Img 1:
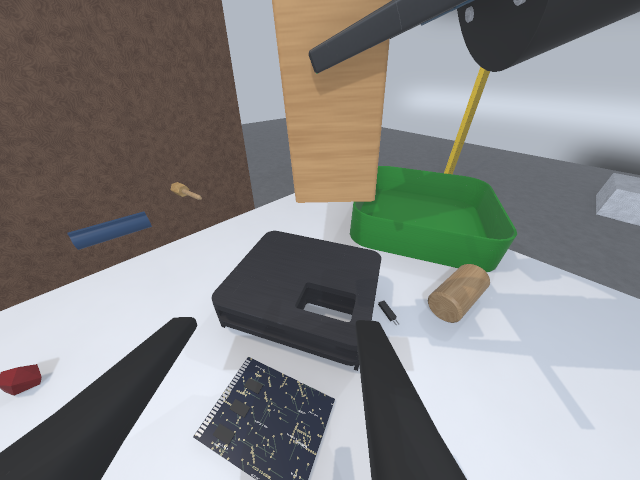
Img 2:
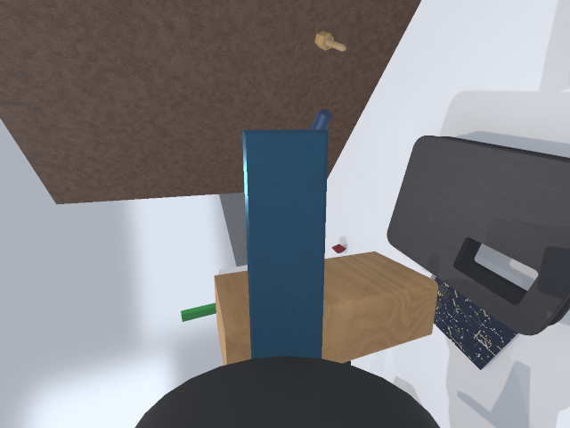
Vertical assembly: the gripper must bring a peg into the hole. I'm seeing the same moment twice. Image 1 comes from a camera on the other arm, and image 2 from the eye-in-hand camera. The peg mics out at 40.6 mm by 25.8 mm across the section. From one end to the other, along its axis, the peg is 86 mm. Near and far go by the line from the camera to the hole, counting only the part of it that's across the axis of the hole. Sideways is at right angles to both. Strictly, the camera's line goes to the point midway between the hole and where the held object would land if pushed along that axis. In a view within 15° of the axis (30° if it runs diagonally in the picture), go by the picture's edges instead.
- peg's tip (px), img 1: (334, 191)
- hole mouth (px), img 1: (326, 300)
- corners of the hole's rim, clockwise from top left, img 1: (306, 281), (357, 294), (350, 322), (293, 307)
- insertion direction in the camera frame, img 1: [-0.02, 0.80, 0.59]
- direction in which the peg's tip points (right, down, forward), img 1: [0.05, 0.81, 0.58]
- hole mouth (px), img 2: (489, 269)
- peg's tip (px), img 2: (398, 288)
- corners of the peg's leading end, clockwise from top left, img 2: (372, 250), (439, 282), (431, 337), (369, 292)
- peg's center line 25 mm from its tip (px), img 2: (355, 297)
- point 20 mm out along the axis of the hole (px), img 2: (471, 275)
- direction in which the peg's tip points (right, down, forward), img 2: [0.94, -0.07, 0.34]
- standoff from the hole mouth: 8.3 cm
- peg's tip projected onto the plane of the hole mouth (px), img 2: (493, 259)
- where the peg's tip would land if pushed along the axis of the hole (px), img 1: (328, 293)
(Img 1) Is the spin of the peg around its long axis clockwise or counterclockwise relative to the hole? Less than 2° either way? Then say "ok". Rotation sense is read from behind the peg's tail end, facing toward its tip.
counterclockwise
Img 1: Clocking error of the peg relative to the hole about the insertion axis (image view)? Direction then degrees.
CCW 14.5 deg
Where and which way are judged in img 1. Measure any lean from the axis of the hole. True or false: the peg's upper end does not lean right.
true
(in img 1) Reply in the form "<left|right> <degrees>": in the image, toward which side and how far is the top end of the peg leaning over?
left 4.2
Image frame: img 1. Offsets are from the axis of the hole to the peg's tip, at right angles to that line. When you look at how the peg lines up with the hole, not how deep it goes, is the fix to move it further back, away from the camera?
No
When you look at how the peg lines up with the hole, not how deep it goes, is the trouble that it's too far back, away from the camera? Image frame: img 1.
Yes
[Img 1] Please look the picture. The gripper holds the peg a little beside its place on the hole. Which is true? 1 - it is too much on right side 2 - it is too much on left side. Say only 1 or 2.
1
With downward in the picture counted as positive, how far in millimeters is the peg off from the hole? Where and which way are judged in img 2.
-5 mm
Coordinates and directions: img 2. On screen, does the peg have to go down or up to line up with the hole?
Down
